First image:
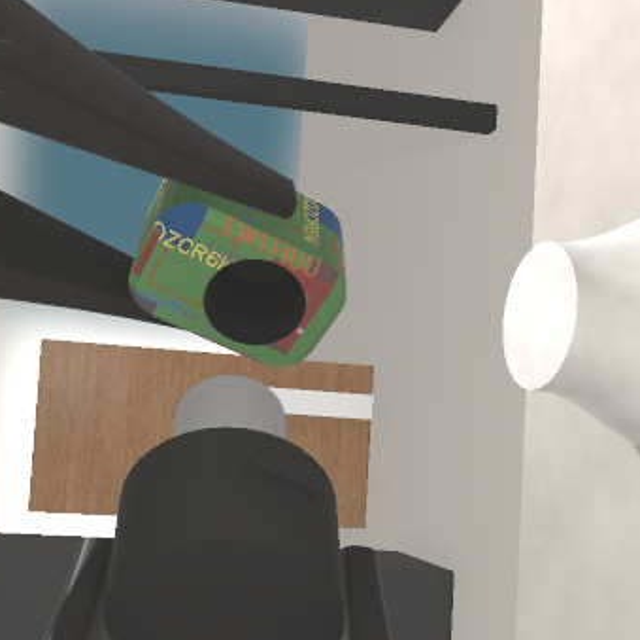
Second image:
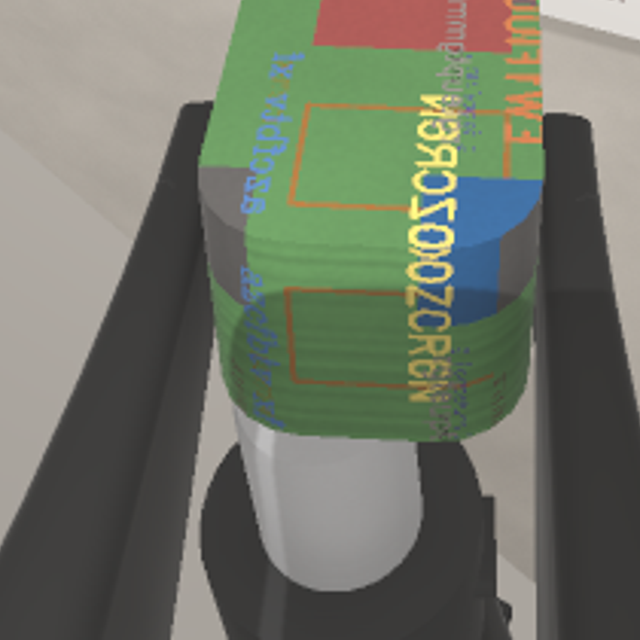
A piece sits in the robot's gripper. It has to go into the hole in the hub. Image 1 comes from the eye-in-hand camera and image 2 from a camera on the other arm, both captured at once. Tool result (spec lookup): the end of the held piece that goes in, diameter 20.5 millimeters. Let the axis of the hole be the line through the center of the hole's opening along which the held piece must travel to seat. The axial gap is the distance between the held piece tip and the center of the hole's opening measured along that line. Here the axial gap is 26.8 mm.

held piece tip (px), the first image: (230, 417)
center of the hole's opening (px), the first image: (254, 303)
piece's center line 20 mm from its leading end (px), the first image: (228, 491)
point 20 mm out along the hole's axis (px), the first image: (250, 363)
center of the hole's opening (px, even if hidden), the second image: (389, 235)
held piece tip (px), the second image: (320, 389)
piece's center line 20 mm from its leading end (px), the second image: (337, 489)
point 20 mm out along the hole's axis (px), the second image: (391, 359)
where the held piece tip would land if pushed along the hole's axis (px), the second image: (310, 228)
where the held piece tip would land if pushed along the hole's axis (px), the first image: (238, 333)

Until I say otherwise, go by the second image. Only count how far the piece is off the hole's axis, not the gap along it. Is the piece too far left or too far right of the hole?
left

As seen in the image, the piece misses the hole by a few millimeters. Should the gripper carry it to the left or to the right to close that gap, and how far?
To the right, 8 mm

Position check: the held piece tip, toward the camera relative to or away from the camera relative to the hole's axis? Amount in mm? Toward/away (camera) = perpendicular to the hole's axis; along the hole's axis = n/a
away, 2 mm

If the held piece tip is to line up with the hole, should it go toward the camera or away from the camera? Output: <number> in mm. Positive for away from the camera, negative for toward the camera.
-2

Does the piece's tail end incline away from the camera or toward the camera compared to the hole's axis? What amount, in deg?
0 degrees

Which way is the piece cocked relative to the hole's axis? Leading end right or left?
left

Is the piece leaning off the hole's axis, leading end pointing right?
no
